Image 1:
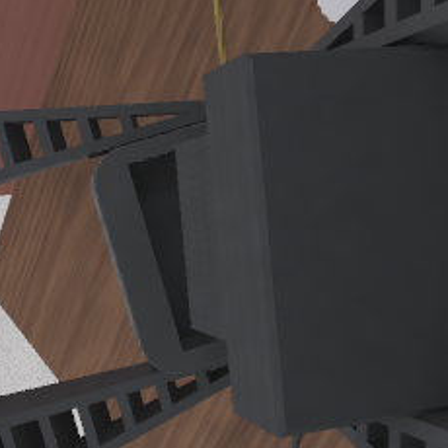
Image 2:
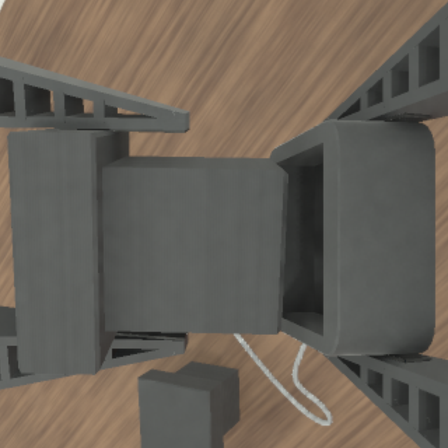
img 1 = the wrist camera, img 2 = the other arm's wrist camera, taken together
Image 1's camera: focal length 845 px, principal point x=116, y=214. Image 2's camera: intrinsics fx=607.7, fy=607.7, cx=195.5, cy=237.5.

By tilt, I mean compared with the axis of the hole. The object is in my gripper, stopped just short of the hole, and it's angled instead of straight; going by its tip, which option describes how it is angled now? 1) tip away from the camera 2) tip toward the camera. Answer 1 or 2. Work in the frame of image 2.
2

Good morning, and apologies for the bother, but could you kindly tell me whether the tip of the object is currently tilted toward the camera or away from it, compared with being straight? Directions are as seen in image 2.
Toward

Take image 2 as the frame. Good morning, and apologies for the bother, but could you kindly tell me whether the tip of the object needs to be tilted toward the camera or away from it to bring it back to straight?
Away

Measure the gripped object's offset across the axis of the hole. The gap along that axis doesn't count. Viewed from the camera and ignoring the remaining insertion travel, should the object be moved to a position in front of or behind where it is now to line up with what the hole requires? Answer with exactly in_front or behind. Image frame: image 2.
in_front

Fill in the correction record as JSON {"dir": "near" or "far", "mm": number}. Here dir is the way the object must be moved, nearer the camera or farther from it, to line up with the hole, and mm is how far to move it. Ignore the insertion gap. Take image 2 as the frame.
{"dir": "near", "mm": 3}
